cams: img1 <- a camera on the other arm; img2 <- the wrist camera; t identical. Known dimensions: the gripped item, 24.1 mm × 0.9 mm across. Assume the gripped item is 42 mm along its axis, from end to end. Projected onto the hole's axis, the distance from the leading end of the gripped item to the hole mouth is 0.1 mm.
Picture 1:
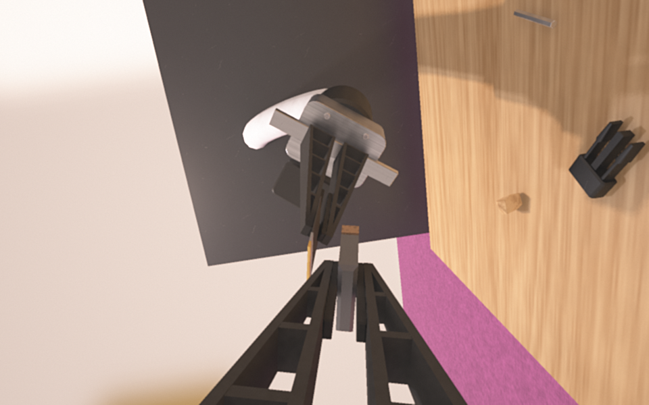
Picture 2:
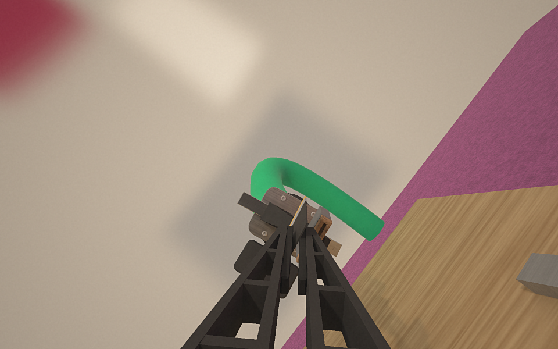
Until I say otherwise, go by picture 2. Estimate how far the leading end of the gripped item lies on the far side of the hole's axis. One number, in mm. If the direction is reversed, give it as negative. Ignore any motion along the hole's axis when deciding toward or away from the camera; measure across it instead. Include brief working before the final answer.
Picture 2: tip at [295, 215], hole at [313, 243]
Picture 1: tip at [307, 271], hole at [348, 257]
Let g be the gap along the axis, d the offset away from picture 2's camera, and s the offset to the right in picture 2
s ≈ -9.4 mm
In picture 2 it looks -14.8 mm out along the axis: 0.39 g + 0.92 d + 0.07 s = -14.8
In picture 1 it looks -6.7 mm out along the axis: 0.61 g + 0.68 d - 0.4 s = -6.7
Solving: g = 0.0 mm, d = -15.4 mm
Final answer: -15.4

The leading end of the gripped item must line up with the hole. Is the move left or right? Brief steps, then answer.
Tip at [295, 215], hole at [313, 243]
Gap along the axis ≈ 0.1 mm
Pushed straight in, it lands at [295, 215]
Its miss has a component of 17.6 px left
Scale that way ≈ 1.88 px/mm
Offset = 17.6 / 1.88 = 9.4 mm
Final answer: right

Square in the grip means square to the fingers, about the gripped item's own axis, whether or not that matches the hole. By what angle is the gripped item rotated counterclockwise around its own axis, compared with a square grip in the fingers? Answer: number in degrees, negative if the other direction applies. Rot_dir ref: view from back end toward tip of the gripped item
-24
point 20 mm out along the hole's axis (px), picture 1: [350, 228]
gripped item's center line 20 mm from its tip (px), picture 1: [314, 242]
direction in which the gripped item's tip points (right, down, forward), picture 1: [-0.10, 0.48, -0.87]
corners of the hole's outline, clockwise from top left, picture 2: [323, 223], [326, 224], [303, 262], [301, 261]
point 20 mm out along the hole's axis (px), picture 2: [315, 260]
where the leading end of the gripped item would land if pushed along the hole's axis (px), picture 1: [307, 271]

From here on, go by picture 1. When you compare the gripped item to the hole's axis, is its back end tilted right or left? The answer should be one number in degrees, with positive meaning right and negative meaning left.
0

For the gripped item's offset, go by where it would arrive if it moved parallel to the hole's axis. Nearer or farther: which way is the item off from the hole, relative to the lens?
Farther

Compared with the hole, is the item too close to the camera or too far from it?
Too far
